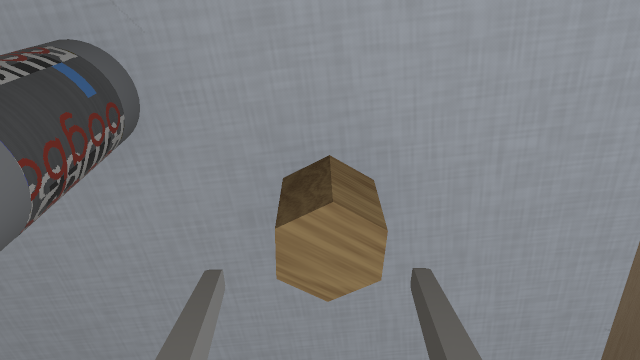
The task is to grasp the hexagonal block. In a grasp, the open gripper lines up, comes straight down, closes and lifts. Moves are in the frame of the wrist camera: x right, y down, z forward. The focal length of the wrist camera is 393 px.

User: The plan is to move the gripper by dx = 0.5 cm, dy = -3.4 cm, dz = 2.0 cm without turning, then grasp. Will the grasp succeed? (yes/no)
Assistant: no
